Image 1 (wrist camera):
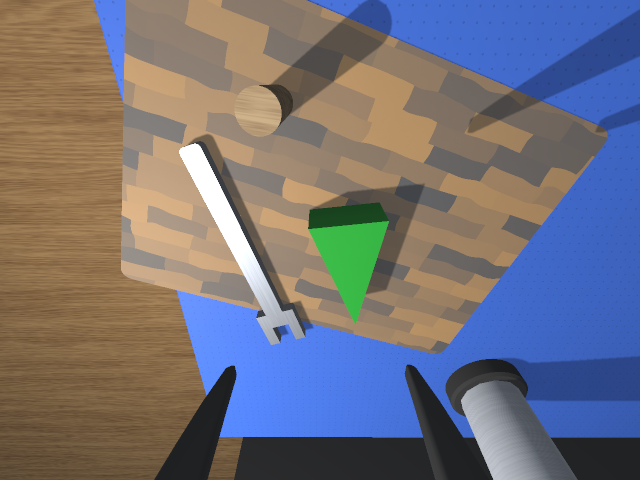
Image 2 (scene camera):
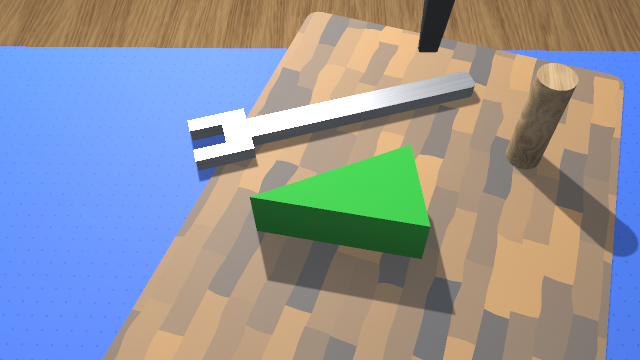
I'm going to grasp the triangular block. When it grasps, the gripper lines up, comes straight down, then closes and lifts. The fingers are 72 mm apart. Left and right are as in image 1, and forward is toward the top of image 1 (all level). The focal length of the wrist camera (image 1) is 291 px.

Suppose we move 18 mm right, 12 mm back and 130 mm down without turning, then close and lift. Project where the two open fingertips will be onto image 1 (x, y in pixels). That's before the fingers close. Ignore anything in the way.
[298, 244] and [384, 244]

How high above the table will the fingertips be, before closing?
23 mm

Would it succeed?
Yes.

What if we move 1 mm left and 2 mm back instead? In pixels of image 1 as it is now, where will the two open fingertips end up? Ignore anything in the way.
[234, 373] and [402, 372]

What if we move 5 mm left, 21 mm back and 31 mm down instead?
[245, 346] and [376, 345]

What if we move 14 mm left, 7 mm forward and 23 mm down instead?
[217, 318] and [366, 317]

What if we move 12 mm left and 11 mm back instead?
[213, 387] and [375, 386]

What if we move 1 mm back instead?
[236, 371] and [405, 370]

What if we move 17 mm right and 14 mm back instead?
[278, 391] and [439, 390]

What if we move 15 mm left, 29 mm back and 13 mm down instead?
[219, 386] and [360, 385]

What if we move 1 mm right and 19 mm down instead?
[248, 337] and [398, 336]
